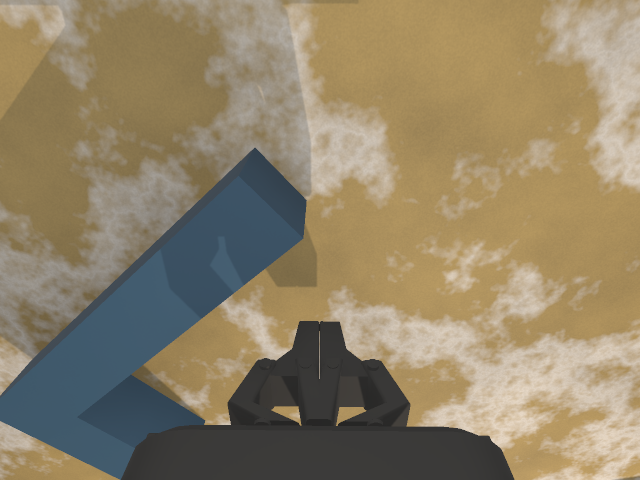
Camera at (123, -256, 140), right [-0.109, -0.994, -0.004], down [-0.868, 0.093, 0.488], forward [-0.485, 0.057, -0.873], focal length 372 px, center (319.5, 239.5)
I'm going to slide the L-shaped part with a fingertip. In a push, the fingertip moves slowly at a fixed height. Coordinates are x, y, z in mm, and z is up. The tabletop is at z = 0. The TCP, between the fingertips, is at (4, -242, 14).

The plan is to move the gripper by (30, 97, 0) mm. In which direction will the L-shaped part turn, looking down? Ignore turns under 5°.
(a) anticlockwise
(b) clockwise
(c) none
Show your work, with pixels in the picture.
The push goes from (319, 335) to (84, 300).
In the picture, it goes mostly left.
The center of mass is at (135, 350).
The push's line passes above the center of mass.
Pushing left, above the center of mass, turns it counterclockwise.
Answer: a
